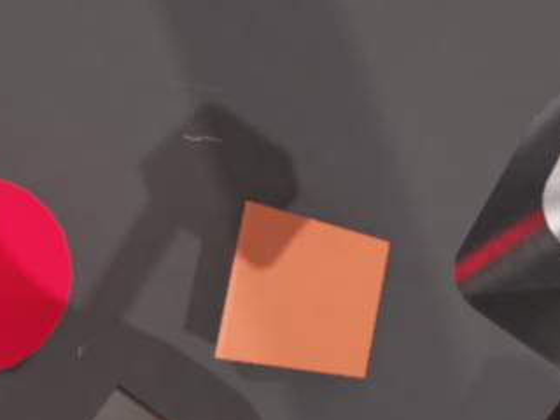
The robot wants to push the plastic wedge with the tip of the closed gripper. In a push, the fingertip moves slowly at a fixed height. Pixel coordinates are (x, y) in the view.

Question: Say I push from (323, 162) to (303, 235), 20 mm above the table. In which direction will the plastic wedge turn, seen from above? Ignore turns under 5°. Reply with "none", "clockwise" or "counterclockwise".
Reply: none
